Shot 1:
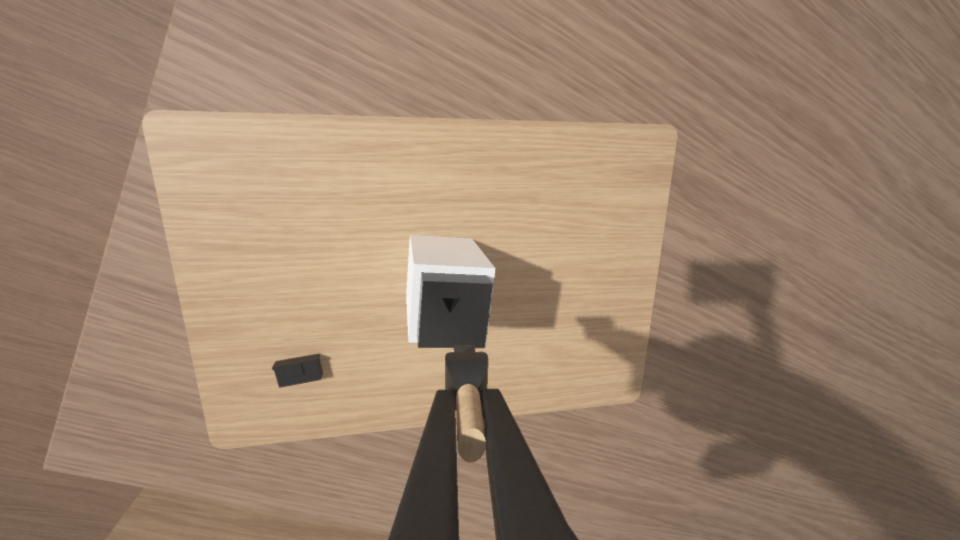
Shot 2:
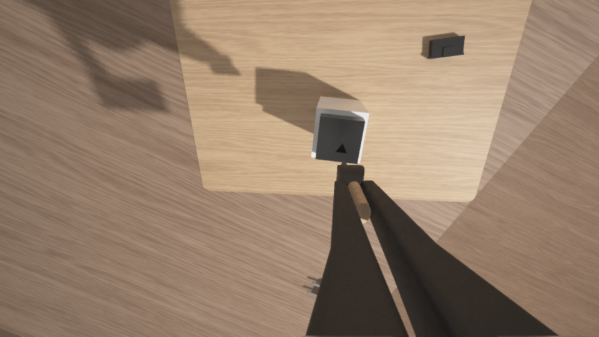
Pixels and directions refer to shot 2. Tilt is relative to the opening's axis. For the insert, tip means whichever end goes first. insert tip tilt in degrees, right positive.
-6
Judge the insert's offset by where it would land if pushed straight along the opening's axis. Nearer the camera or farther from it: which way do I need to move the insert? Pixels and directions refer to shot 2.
Farther from it.
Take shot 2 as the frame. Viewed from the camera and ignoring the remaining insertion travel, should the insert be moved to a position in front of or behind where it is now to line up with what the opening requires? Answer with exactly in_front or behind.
behind
